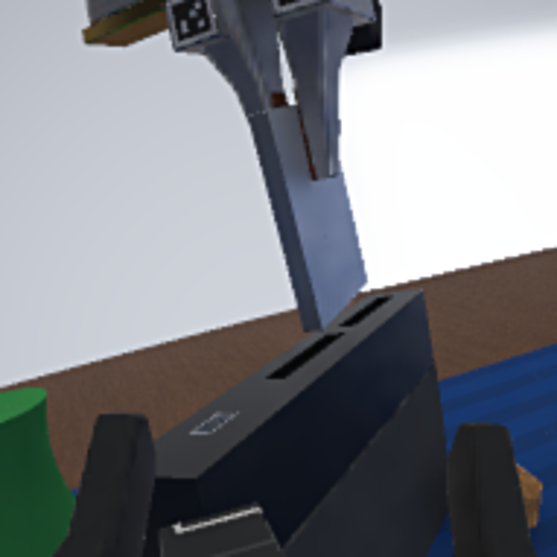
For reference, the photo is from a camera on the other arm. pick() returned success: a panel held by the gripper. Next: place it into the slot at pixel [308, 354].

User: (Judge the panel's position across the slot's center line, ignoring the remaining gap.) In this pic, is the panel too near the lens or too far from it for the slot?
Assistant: Too far
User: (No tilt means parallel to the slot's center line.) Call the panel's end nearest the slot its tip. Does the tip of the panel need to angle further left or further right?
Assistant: Further left
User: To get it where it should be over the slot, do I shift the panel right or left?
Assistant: left
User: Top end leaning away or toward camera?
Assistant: toward
